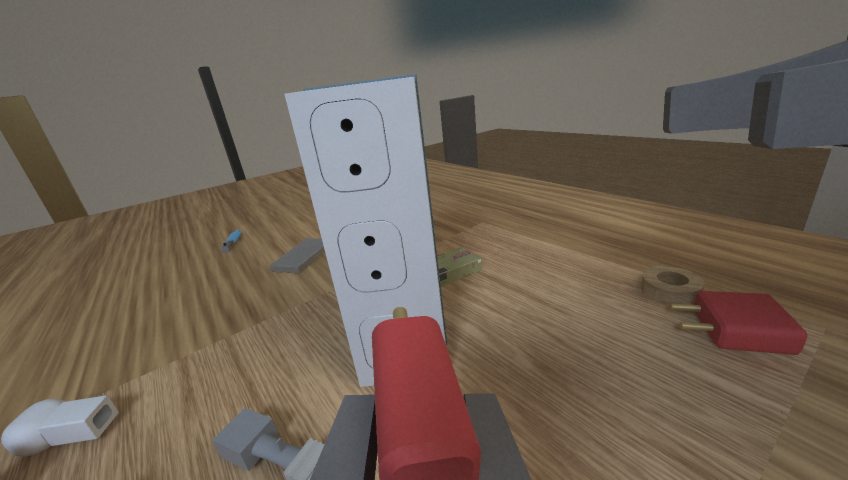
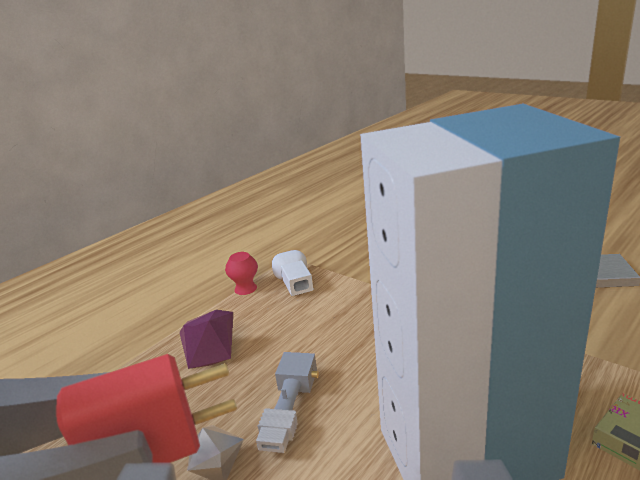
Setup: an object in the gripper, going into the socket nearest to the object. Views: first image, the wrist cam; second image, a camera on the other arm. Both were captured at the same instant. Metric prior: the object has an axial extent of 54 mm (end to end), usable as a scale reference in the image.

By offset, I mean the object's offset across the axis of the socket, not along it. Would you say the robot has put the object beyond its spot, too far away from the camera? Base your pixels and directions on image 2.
No
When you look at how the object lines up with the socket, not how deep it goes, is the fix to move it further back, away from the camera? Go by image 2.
Yes
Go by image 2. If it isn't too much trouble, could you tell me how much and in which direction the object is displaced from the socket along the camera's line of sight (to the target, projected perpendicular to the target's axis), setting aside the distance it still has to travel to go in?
16.5 mm toward the camera
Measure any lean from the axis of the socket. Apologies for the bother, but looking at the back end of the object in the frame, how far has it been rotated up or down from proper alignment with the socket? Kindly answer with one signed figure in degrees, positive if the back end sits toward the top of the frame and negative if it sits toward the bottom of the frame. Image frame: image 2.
-6°
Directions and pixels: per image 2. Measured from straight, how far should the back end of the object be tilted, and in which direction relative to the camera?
7°, away from the camera
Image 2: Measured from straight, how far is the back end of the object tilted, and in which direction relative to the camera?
7°, toward the camera
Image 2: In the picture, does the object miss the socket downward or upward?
It misses downward in the picture.
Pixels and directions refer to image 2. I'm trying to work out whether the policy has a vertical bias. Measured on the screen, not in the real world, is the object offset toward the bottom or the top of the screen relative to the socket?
Bottom
